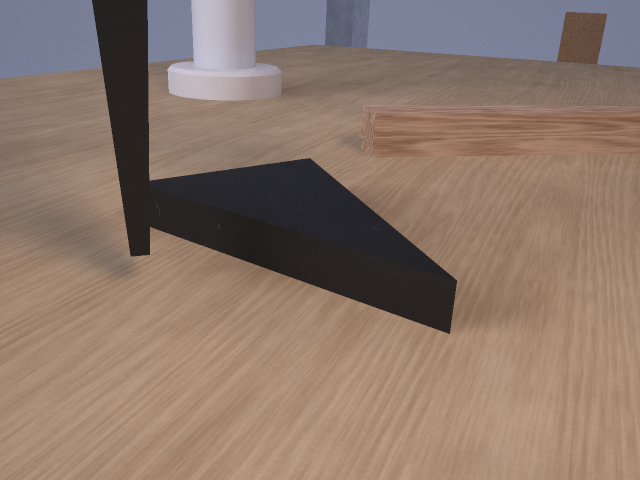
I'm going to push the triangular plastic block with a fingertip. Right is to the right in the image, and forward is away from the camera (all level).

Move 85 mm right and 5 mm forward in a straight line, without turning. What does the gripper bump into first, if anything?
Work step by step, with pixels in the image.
Path of the gripper's tip: (139, 248) to (460, 252)
Height above the table: 9 mm to 9 mm
After 36 mm, a finger hits the triangular plastic block at (280, 226).
Answer: The triangular plastic block
